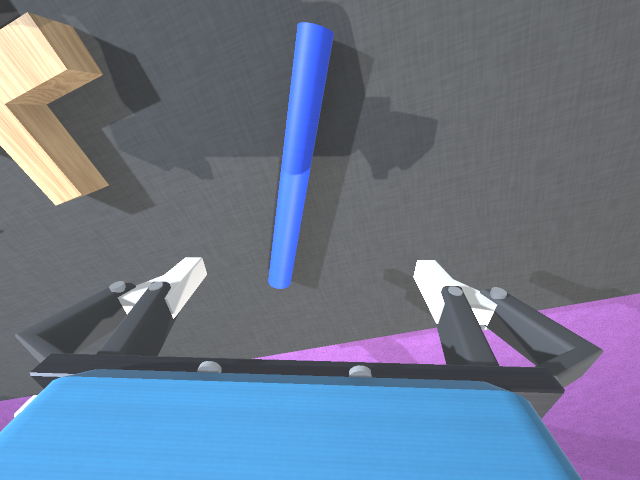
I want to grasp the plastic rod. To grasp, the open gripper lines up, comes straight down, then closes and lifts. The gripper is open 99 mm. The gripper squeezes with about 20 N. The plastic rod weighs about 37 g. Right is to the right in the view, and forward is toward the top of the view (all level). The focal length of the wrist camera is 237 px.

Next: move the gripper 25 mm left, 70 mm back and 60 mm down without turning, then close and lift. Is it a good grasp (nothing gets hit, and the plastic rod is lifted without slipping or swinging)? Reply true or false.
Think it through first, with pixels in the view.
Open fingertips: (227, 292) and (345, 294)
Their height above the table: 11 mm
Way in: clear.
Between the pads: nothing. They close 4 mm to the side of it.
Answer: false

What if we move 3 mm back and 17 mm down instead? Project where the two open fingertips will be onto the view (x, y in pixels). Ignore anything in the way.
(220, 252) and (403, 254)

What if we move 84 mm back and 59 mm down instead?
(259, 306) and (374, 308)
